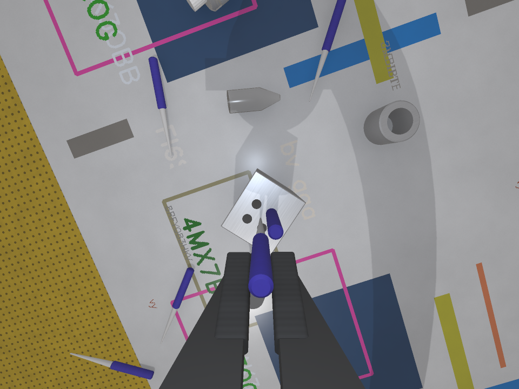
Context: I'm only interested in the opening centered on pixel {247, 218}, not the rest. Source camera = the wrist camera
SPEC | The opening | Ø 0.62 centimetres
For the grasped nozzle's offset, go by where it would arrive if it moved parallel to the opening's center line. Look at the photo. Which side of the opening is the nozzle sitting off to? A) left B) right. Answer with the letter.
B
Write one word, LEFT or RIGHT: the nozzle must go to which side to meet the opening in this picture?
LEFT
